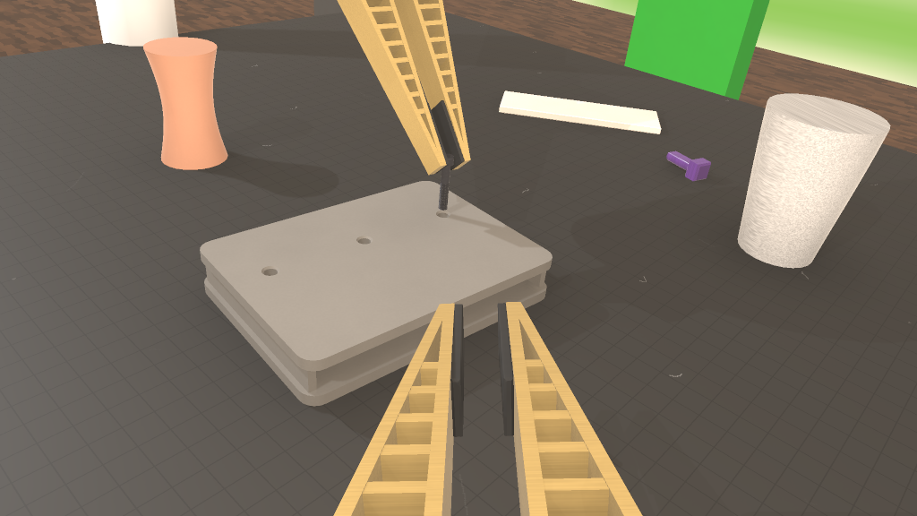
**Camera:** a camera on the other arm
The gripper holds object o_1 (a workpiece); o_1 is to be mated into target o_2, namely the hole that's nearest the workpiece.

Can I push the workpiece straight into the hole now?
Yes. It's lined up and straight, so slide it straight in.
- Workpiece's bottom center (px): (442, 208)
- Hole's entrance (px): (443, 214)
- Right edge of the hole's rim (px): (449, 214)
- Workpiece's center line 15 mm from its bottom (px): (445, 177)
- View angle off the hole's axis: 62°
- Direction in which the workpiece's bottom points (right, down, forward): [-0.08, 0.84, 0.53]
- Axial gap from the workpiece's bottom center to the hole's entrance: 2.8 mm
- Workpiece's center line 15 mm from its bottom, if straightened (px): (445, 177)
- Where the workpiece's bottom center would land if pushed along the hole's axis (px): (442, 213)
